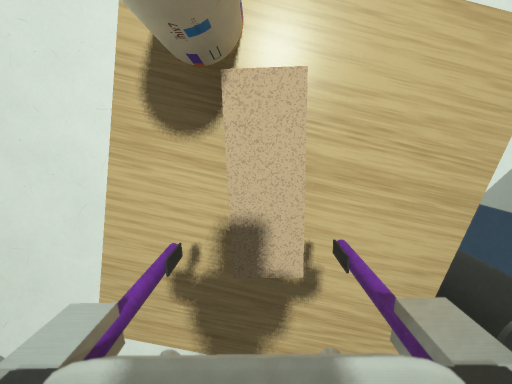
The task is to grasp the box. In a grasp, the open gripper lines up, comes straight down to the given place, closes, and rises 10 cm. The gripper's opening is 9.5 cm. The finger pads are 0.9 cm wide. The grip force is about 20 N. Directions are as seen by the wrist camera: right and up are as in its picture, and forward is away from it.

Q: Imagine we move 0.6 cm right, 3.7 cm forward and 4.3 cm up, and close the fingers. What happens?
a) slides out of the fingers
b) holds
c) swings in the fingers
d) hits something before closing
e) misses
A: b
